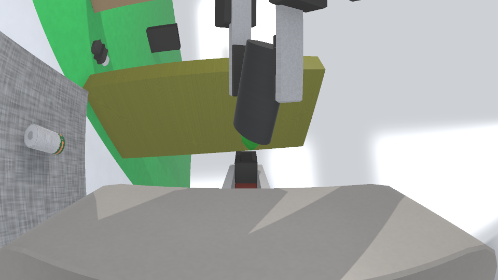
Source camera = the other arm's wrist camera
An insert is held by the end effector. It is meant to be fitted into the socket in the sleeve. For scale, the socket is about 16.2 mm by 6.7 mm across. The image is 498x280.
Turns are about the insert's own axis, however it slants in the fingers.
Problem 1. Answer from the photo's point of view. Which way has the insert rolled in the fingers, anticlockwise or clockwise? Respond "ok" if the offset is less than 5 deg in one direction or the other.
ok
